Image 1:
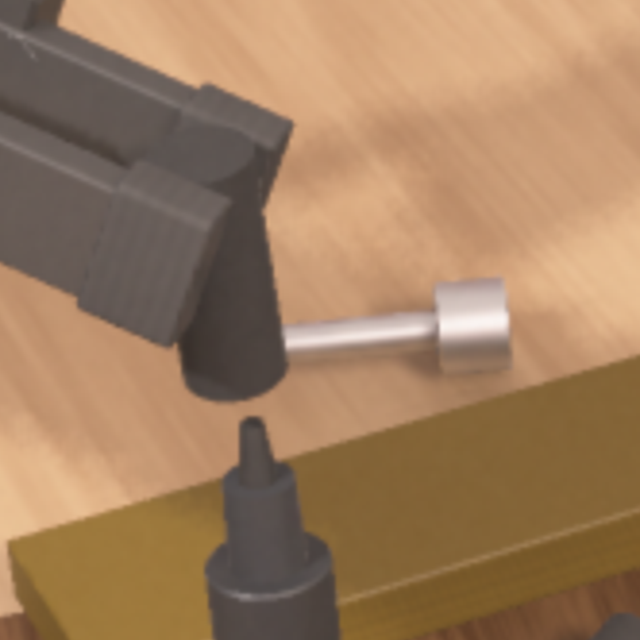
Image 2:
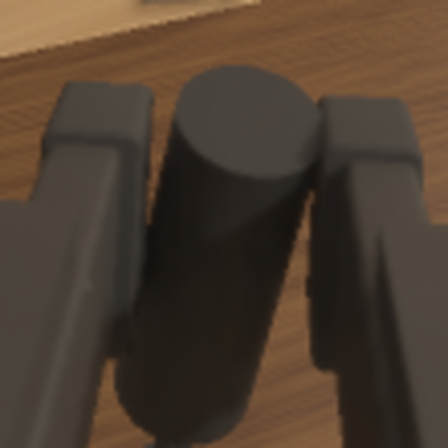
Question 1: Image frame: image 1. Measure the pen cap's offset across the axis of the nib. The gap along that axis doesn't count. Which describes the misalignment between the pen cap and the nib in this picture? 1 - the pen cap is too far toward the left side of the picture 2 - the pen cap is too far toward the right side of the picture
1
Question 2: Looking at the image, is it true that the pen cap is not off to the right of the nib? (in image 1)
Yes
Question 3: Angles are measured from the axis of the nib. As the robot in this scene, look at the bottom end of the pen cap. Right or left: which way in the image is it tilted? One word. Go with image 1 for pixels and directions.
right
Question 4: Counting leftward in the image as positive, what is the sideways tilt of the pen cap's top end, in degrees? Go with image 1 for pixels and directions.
2.2°
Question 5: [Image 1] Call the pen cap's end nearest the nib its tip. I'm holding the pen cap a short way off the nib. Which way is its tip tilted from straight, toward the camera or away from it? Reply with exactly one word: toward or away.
away
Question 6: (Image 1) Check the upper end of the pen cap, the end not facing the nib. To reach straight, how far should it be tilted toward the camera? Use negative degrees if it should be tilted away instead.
-4.1°
